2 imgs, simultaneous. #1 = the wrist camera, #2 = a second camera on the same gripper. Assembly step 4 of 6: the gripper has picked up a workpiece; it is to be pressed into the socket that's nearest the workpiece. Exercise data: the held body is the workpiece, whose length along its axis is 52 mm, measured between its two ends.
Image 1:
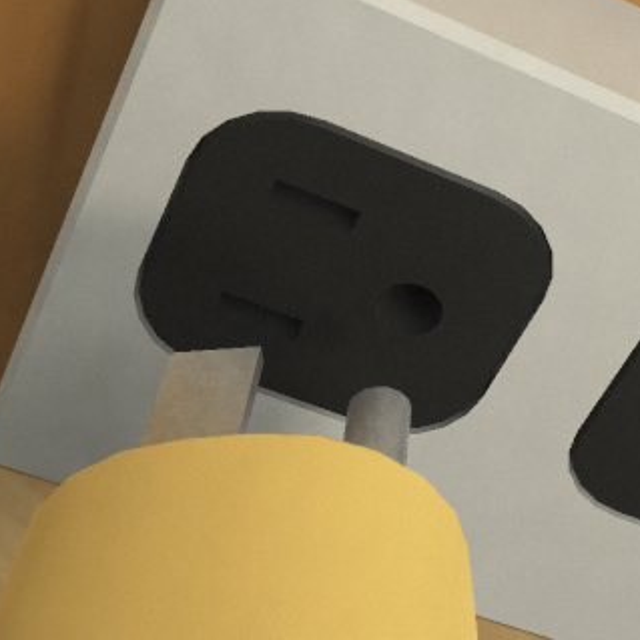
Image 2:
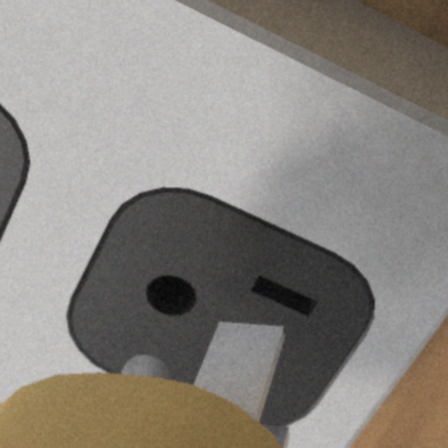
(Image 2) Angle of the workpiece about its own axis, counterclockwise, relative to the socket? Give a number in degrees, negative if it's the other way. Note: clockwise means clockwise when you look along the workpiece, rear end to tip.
28.4
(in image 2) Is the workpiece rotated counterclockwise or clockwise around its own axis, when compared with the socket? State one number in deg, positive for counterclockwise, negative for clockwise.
28.4
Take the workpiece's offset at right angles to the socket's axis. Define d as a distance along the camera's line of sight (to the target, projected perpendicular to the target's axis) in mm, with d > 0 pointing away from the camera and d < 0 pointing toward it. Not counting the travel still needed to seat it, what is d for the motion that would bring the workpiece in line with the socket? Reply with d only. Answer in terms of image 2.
2.9
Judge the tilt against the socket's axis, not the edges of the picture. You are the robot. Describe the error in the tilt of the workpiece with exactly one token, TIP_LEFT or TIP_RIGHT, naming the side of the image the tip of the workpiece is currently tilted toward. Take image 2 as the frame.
TIP_RIGHT
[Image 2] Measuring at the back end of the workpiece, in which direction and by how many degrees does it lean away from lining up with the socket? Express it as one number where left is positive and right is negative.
+4.3°
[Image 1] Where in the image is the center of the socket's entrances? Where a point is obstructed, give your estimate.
(343, 285)
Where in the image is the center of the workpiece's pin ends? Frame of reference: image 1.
(302, 410)
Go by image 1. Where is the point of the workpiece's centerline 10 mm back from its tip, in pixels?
(281, 518)
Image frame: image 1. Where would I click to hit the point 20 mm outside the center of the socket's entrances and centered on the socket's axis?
(288, 469)
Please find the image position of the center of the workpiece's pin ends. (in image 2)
(206, 374)
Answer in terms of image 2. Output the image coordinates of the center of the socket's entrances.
(219, 316)
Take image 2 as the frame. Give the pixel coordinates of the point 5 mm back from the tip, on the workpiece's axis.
(191, 411)
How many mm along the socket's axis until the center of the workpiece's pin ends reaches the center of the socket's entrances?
11.7 mm
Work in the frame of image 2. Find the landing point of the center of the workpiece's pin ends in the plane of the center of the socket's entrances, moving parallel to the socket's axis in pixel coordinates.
(228, 298)
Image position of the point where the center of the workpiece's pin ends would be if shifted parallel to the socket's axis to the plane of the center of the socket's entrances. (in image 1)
(332, 310)
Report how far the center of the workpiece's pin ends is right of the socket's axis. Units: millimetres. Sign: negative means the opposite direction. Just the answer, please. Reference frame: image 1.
-0.3
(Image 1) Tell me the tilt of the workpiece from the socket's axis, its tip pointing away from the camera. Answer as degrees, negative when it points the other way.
-0.1
